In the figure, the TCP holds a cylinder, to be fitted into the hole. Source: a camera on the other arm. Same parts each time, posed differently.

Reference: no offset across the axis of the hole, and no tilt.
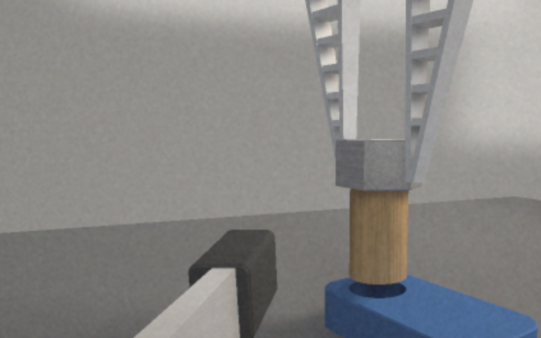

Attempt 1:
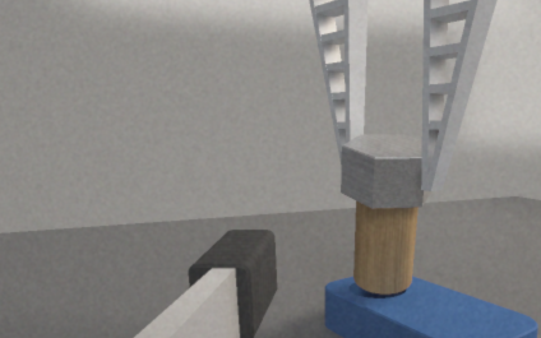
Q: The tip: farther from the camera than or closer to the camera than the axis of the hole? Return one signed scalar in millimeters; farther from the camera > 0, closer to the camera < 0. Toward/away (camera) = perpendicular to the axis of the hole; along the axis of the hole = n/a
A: -3.6
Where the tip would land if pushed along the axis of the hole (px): (382, 290)
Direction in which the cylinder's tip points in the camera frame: [-0.04, 0.93, 0.37]
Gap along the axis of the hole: 6.1 mm

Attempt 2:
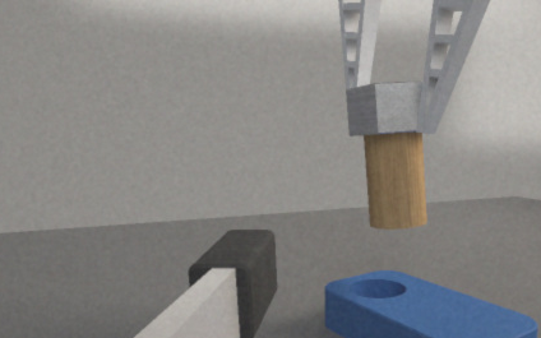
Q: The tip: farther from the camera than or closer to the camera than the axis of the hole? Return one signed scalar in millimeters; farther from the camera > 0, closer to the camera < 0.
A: 4.3
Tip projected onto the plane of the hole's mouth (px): (396, 285)
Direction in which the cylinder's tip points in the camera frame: [0.07, 0.99, 0.13]
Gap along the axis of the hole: 28.9 mm
